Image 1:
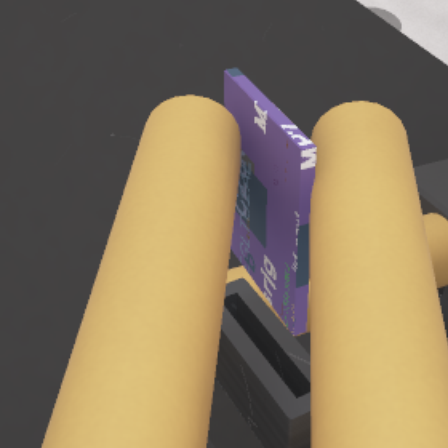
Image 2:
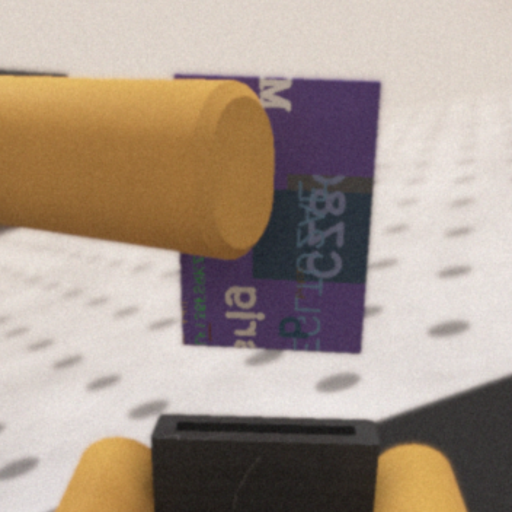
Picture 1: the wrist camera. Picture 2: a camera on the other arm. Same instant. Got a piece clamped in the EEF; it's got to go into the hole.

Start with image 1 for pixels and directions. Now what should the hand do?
Roll the piece 4 degrees counterclockwise, as seen from its tail end. Shift the piece 0.5 mm to the near side. Then push it straight in.
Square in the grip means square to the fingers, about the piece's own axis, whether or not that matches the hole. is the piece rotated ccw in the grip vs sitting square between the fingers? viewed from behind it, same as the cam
yes
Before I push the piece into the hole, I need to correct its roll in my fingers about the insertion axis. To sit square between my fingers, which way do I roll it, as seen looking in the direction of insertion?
Clockwise
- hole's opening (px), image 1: (264, 341)
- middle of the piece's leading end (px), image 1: (263, 285)
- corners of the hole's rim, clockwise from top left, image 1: (219, 299), (236, 292), (315, 389), (296, 398)
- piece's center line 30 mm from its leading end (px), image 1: (266, 117)
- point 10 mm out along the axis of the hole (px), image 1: (265, 295)
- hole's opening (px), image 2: (266, 428)
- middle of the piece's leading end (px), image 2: (272, 348)
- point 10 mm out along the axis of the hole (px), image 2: (267, 359)
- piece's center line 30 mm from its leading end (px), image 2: (277, 96)
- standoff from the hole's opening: 11.6 mm
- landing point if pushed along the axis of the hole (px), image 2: (270, 428)
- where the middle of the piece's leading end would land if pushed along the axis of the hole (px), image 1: (262, 339)
